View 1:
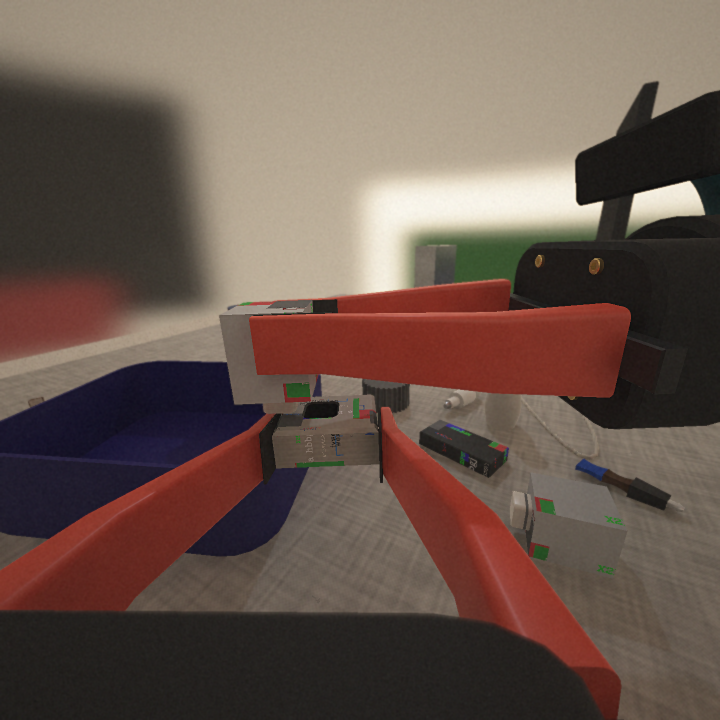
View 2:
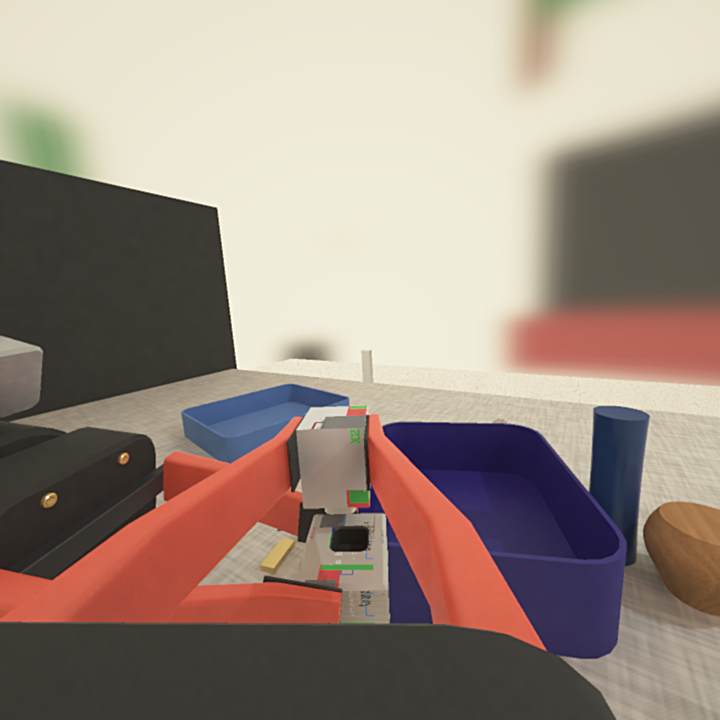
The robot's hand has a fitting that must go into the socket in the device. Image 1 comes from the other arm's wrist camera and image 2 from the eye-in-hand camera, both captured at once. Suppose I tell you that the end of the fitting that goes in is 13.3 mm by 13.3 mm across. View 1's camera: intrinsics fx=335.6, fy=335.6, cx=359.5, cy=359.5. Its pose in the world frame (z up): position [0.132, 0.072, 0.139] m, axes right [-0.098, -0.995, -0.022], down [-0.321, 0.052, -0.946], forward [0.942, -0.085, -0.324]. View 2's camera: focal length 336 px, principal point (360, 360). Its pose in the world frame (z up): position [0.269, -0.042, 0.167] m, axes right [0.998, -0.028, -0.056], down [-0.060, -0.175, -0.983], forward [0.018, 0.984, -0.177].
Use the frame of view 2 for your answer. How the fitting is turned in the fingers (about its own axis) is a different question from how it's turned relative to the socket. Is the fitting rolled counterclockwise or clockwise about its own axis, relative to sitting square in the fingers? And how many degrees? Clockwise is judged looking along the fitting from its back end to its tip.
0.0 degrees
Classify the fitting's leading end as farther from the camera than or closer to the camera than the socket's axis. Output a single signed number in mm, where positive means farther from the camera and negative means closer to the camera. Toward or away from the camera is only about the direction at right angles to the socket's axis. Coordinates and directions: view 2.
15.7
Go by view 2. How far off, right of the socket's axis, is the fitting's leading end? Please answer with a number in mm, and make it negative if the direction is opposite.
-2.6
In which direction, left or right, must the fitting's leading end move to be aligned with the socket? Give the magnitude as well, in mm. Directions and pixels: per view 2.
2.6 mm right
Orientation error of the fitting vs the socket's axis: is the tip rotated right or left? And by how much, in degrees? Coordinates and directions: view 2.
0.0 degrees
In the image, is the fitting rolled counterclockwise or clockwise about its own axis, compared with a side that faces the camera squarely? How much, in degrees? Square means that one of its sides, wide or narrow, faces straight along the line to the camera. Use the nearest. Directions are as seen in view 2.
8.8 degrees clockwise
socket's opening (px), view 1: (321, 409)
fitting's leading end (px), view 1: (282, 406)
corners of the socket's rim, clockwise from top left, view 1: (307, 402), (338, 401), (336, 416), (302, 417)
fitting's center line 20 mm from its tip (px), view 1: (276, 360)
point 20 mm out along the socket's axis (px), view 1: (317, 365)
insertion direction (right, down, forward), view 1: [0.04, 0.94, 0.33]
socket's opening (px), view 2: (349, 538)
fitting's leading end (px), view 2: (341, 505)
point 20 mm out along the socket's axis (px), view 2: (346, 492)
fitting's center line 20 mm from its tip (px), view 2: (338, 463)
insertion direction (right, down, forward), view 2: [0.06, 0.99, 0.16]
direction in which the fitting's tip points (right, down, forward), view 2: [0.06, 0.99, 0.16]
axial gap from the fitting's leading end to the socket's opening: 4.7 mm
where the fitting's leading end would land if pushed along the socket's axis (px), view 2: (342, 514)
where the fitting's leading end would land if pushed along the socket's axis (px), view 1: (283, 416)
